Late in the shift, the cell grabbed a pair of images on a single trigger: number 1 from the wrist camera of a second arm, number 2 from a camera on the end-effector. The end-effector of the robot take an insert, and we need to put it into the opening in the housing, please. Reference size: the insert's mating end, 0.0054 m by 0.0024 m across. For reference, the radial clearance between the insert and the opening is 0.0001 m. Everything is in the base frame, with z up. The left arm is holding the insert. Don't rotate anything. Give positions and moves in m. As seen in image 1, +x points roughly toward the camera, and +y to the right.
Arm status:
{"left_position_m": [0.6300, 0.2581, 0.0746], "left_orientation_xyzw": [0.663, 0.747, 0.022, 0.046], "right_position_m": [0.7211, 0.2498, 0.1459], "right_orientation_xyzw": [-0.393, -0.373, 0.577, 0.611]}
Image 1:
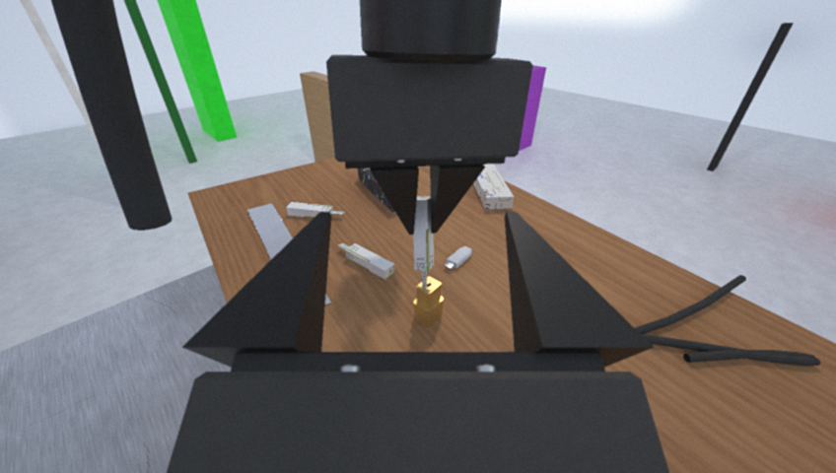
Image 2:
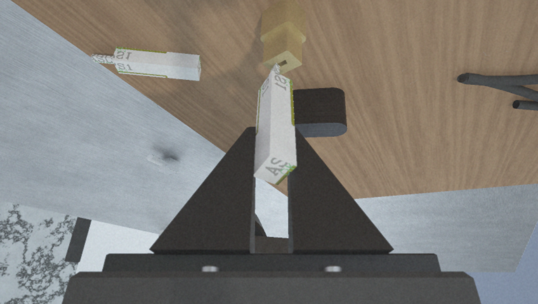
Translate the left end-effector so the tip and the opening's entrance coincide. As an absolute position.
[0.6279, 0.2612, 0.0736]
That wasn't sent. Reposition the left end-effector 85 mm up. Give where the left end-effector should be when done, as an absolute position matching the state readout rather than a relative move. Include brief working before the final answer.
Now at [0.6300, 0.2581, 0.0746]
Move by [0.0000, 0.0000, 0.0850]
x: 0.6300 + 0.0000 = 0.6300
y: 0.2581 + 0.0000 = 0.2581
z: 0.0746 + 0.0850 = 0.1596
Answer: [0.6300, 0.2581, 0.1596]
